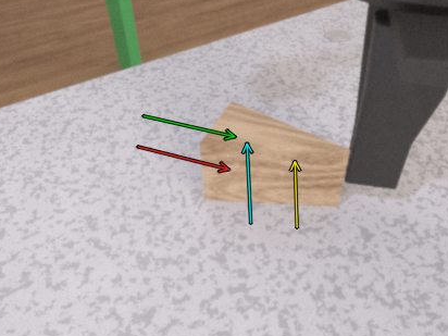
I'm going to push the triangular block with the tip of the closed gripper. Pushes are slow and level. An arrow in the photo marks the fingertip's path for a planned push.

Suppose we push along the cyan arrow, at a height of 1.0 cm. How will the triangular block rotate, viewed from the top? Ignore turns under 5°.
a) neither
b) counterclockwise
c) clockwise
c
